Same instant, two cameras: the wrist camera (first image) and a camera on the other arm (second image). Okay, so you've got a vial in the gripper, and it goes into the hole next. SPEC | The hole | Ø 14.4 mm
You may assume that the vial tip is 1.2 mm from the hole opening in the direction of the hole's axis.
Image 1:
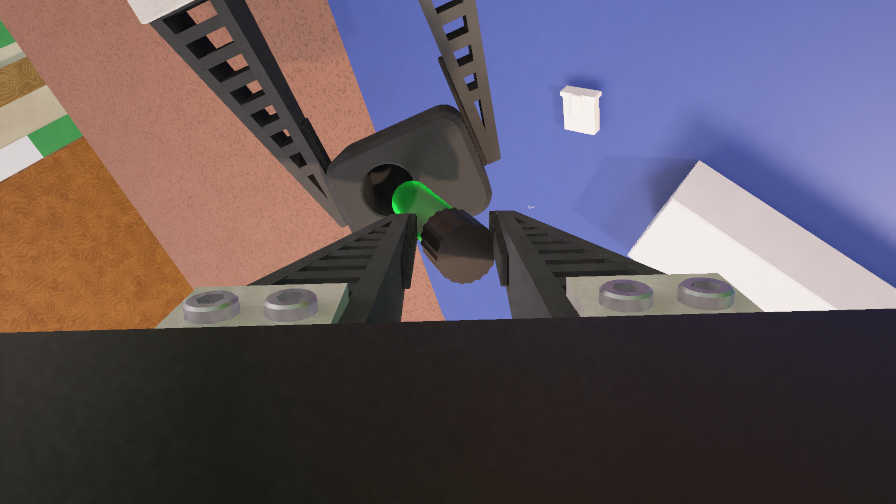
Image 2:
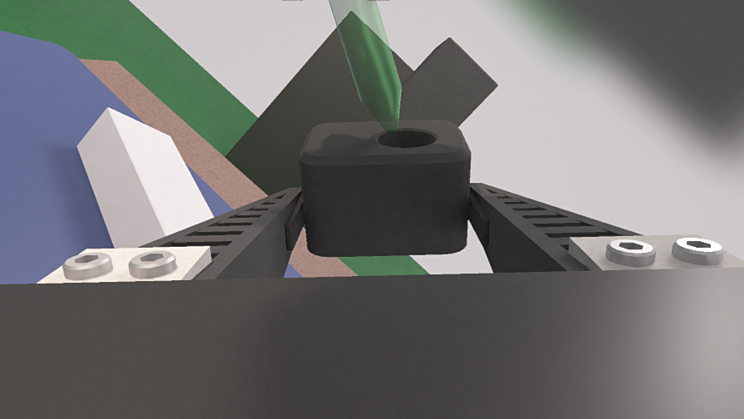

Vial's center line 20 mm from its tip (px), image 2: [367, 49]

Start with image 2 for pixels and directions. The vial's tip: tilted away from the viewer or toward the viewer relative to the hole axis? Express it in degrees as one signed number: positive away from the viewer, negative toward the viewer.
-11

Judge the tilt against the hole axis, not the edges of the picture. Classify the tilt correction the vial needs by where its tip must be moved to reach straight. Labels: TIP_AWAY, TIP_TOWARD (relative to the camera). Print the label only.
TIP_AWAY
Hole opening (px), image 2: [406, 137]
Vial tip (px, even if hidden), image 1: [401, 191]
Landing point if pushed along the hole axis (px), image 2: [392, 136]
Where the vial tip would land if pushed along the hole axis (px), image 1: [402, 190]
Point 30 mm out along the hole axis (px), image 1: [377, 218]
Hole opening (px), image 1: [388, 190]
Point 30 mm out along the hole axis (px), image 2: [405, 5]
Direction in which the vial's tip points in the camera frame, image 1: [-0.33, -0.34, 0.88]
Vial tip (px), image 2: [392, 131]

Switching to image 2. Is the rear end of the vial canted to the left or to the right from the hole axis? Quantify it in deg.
16° left

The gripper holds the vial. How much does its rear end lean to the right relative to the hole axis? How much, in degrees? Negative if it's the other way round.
-16
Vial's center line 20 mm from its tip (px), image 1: [424, 212]

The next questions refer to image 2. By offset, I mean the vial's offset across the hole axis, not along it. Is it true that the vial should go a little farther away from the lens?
No

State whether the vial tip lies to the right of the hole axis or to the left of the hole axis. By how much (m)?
0.003 m left

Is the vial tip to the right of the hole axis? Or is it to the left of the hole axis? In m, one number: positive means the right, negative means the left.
-0.003
